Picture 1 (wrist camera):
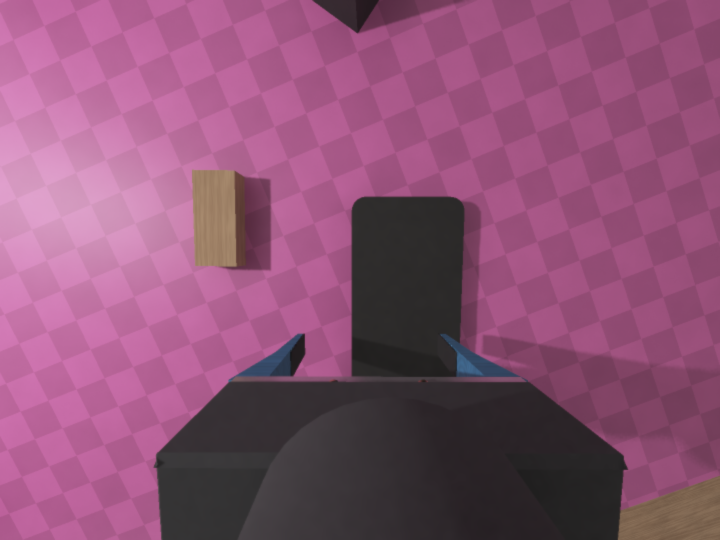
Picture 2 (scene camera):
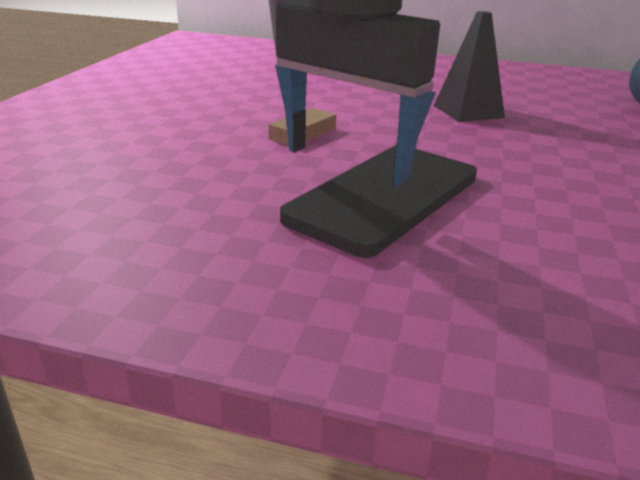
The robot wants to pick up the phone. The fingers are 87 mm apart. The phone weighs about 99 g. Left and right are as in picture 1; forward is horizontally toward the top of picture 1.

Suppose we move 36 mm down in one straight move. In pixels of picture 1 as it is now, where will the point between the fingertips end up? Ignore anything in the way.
(369, 327)

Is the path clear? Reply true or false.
false

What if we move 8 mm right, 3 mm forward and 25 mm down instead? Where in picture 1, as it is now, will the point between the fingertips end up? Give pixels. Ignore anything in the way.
(379, 328)

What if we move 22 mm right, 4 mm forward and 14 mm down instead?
(401, 331)

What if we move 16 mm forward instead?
(371, 319)

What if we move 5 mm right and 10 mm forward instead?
(379, 328)

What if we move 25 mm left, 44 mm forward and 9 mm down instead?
(334, 275)
